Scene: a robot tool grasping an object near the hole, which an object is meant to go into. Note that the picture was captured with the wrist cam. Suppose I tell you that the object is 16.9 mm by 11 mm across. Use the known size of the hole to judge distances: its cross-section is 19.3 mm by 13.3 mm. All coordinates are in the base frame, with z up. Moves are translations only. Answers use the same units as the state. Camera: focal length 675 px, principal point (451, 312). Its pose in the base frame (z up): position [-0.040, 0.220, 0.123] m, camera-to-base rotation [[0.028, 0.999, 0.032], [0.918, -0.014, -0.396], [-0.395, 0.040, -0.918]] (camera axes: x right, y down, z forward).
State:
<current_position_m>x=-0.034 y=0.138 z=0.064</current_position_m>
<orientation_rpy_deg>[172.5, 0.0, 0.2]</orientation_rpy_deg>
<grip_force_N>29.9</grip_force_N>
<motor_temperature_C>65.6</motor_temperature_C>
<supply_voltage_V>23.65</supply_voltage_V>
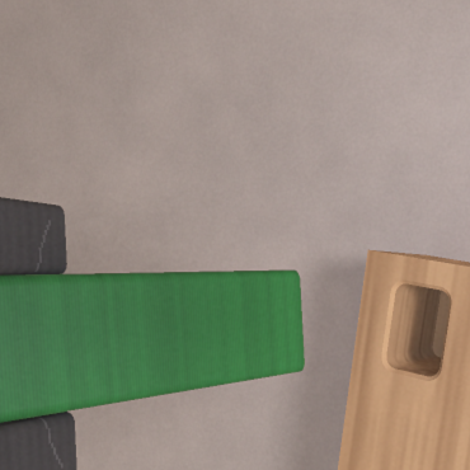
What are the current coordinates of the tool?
x=-0.034 y=0.138 z=0.064
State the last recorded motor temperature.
65.6 C
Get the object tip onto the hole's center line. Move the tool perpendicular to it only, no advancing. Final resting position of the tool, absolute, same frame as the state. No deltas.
x=-0.030 y=0.143 z=0.064
